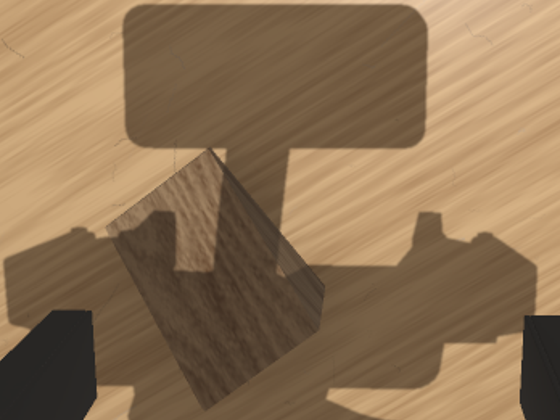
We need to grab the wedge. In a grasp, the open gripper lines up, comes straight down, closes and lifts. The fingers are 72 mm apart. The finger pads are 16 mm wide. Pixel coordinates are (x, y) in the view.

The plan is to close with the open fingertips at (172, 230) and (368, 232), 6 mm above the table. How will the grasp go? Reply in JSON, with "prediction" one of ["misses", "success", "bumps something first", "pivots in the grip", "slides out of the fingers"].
{"prediction": "bumps something first"}
